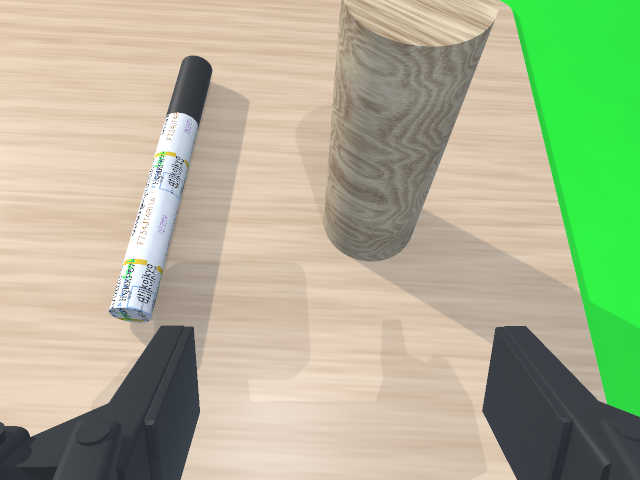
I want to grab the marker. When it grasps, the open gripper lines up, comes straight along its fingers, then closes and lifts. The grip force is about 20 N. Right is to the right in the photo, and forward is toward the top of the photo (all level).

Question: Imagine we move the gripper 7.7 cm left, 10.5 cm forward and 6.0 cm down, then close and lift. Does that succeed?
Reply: No.
